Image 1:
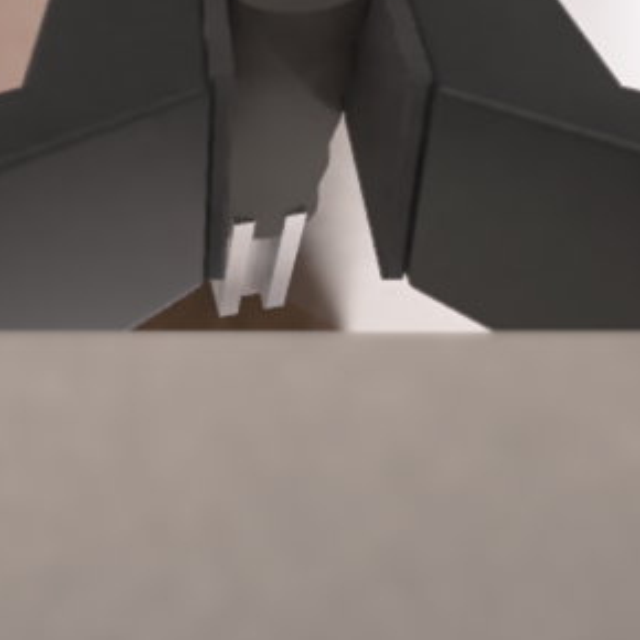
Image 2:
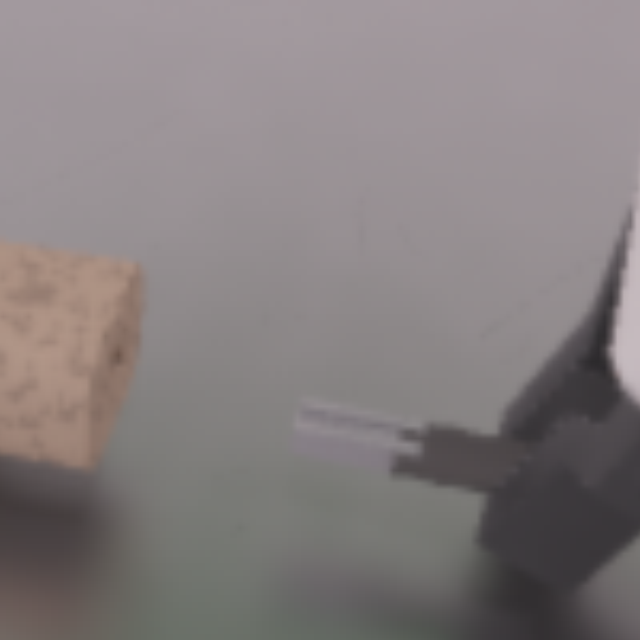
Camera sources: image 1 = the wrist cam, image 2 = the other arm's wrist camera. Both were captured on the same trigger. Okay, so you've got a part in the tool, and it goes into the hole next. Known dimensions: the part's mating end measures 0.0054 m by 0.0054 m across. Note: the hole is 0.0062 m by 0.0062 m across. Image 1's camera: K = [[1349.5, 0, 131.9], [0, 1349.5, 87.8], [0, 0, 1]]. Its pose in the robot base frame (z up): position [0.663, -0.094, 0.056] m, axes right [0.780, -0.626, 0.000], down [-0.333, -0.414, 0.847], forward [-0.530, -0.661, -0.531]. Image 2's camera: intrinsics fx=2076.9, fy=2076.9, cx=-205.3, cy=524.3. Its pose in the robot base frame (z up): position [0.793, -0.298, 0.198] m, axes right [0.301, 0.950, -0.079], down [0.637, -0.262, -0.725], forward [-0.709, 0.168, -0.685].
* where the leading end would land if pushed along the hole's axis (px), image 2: [118, 393]
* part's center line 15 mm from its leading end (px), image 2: [409, 448]
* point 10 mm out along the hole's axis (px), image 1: [239, 421]
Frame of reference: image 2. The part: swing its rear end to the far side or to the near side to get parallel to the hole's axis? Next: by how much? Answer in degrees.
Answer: 0.2 degrees to the near side
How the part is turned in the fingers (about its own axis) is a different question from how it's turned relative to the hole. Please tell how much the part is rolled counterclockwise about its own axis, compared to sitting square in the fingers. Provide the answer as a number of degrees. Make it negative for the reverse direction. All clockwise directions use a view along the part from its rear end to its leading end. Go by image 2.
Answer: +11.2
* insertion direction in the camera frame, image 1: [0.00, 0.53, 0.85]
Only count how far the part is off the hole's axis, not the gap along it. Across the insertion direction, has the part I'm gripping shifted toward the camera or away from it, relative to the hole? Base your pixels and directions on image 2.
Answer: It has shifted away from the camera.
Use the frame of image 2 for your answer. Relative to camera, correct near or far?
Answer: Near
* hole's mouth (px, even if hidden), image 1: [232, 454]
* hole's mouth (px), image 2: [118, 355]
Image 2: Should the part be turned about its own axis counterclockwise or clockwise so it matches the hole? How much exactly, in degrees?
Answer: 11.1 degrees clockwise
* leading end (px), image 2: [296, 425]
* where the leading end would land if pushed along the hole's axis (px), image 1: [226, 384]
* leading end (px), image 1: [243, 283]
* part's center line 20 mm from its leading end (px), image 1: [266, 163]
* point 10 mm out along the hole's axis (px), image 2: [190, 367]
